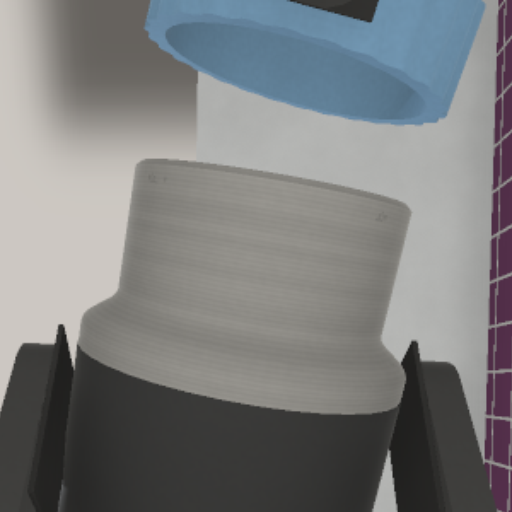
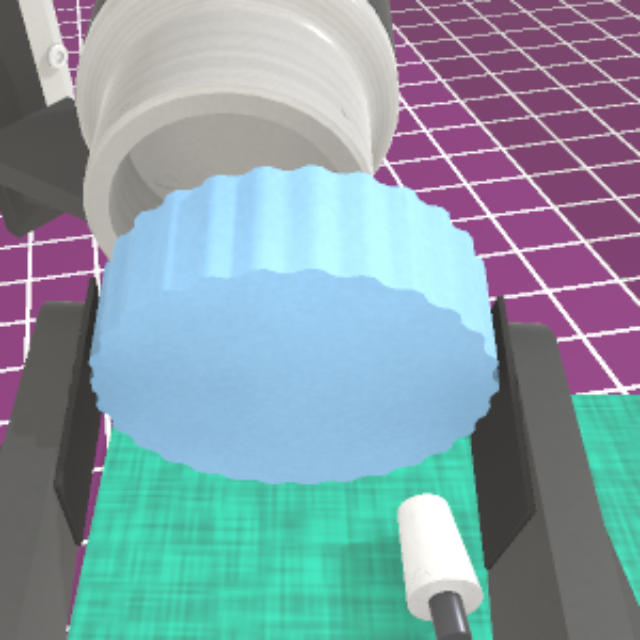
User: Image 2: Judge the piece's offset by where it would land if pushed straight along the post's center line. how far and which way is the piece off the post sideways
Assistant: 7.9 mm right
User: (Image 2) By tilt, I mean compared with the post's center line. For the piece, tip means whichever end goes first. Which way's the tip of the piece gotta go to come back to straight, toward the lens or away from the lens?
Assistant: Away
